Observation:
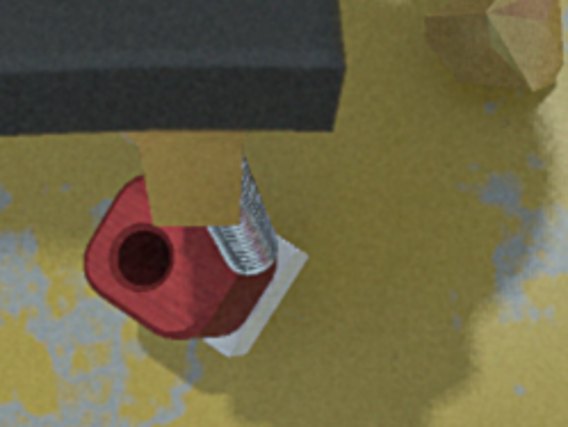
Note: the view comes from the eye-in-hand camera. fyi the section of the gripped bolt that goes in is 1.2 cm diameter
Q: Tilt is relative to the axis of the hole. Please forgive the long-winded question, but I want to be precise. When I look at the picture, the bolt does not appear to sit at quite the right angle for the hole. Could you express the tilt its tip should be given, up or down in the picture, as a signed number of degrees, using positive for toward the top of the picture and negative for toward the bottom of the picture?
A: +20°
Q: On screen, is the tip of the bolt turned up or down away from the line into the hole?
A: down
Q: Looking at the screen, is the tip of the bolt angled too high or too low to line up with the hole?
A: Too low
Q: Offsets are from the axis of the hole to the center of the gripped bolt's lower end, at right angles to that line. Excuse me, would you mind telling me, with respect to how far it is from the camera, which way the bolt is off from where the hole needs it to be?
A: Too near the camera
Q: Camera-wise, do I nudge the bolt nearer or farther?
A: farther
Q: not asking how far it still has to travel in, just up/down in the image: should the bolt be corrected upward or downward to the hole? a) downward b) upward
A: a
